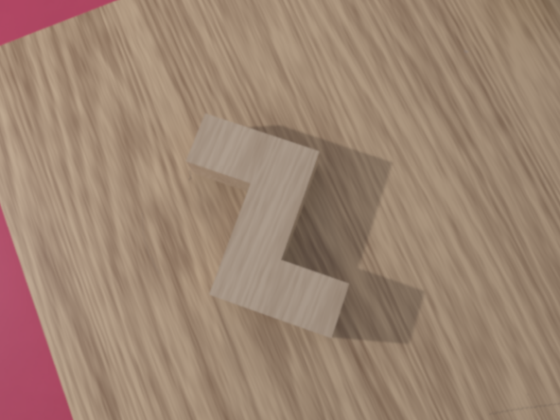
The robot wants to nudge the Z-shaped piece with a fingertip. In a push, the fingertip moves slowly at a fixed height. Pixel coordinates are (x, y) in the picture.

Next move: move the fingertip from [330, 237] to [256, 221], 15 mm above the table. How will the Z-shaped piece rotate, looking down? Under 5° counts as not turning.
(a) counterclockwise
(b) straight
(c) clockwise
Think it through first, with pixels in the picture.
In the picture, it goes mostly left.
The center of mass is at [266, 225].
The push's line passes through the center of mass.
Pushing left, through the center of mass, slides it with almost no turn.
Answer: b
